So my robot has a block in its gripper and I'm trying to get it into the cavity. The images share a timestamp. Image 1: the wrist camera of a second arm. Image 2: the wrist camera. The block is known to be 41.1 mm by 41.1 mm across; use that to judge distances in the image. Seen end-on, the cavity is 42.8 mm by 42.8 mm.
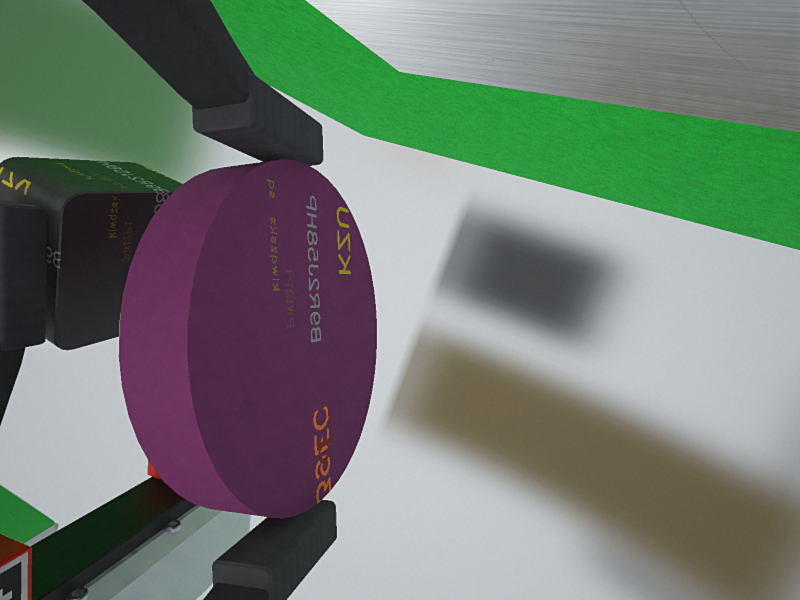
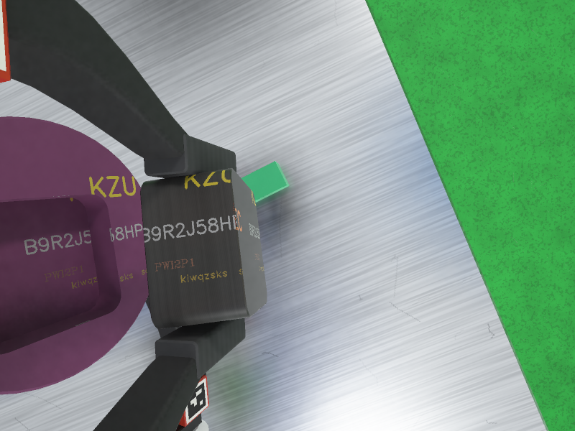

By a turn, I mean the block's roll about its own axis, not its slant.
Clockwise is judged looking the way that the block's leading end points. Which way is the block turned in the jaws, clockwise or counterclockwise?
clockwise

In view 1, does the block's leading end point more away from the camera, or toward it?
toward

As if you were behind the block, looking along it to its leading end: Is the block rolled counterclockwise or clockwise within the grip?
clockwise

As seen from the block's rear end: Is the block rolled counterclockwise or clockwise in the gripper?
clockwise

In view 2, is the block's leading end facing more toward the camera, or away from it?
away

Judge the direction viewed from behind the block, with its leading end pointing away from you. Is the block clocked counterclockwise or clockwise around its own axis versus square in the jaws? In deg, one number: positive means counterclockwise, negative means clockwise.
-8
